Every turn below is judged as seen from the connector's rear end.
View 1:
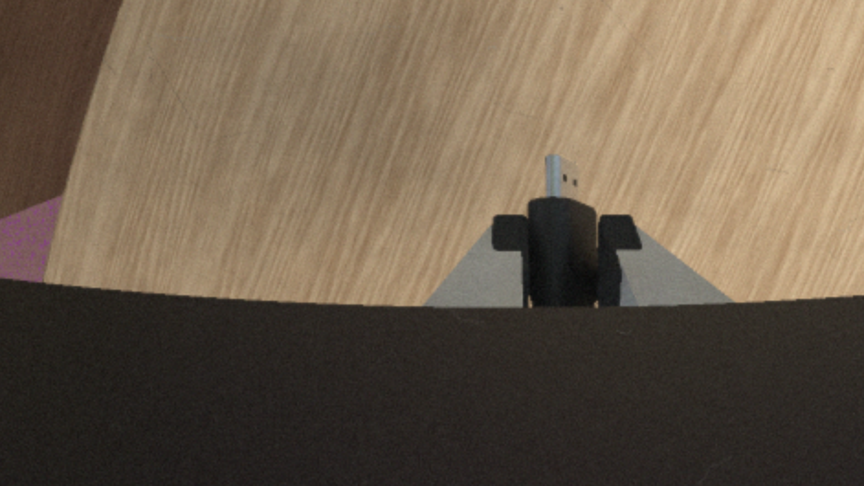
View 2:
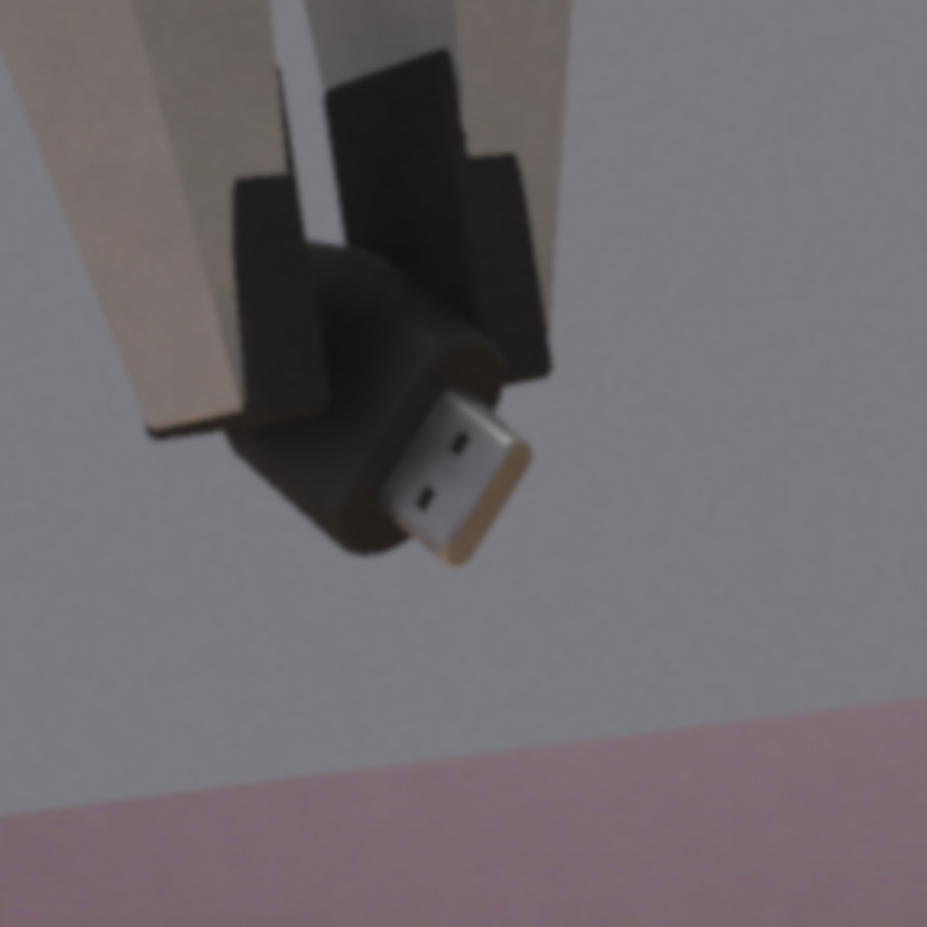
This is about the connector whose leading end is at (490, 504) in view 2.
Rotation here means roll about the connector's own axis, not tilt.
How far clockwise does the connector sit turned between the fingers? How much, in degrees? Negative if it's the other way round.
-29
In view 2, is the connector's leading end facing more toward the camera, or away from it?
toward
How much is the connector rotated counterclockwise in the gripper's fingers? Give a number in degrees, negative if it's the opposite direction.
29
